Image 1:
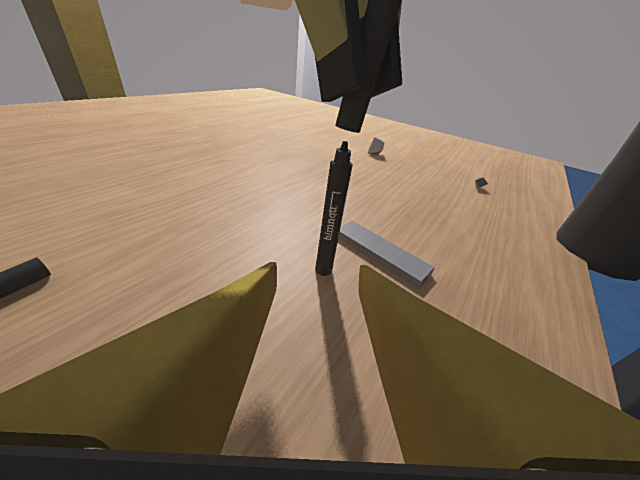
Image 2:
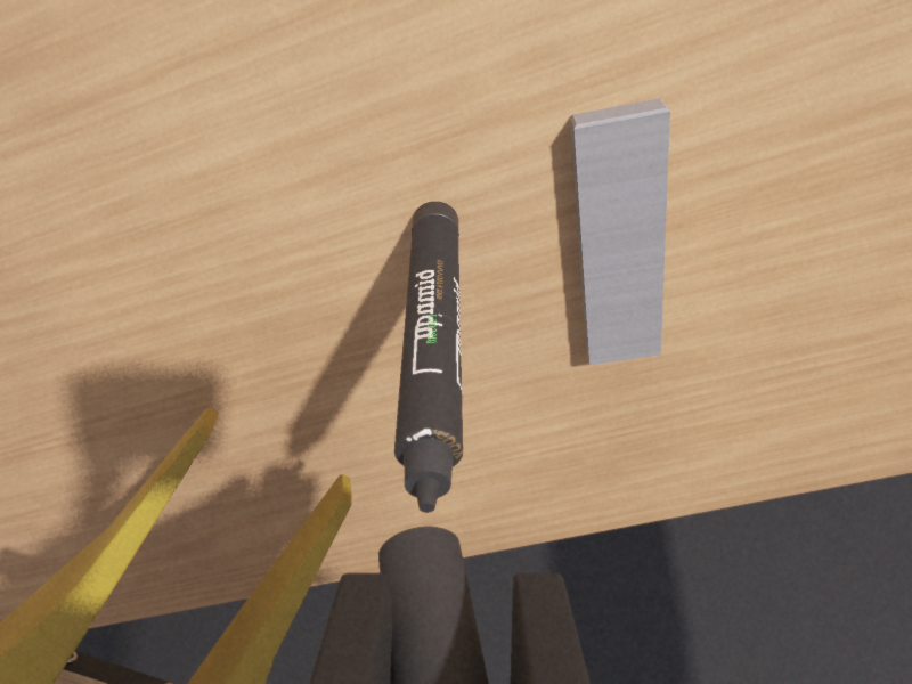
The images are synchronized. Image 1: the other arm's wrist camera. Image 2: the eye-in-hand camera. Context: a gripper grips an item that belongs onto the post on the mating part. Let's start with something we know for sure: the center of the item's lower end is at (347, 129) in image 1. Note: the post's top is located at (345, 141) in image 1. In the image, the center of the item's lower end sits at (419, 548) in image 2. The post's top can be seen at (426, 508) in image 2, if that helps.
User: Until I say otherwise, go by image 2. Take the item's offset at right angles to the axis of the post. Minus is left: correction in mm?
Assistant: 1.1 mm
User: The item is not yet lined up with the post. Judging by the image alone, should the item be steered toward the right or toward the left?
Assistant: Toward the right
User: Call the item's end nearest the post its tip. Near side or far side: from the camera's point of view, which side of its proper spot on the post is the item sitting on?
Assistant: Far side
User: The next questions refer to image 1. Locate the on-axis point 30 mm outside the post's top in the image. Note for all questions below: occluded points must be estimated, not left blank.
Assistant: (355, 79)
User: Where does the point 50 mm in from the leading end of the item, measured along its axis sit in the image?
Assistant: (381, 11)
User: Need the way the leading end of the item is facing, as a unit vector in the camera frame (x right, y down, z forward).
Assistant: [-0.24, 0.83, 0.51]
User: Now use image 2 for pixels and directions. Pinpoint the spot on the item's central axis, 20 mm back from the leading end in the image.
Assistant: (437, 668)
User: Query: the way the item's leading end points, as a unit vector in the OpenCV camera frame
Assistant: [-0.18, -0.66, 0.73]
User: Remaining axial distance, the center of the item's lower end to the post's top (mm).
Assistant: 7.2 mm
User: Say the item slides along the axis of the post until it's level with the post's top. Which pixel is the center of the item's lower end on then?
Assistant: (420, 512)
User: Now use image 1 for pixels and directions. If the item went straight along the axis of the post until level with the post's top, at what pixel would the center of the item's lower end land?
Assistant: (345, 142)
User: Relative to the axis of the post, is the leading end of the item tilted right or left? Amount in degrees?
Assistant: Left, 7°
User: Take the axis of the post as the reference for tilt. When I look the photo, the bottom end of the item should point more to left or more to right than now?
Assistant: right
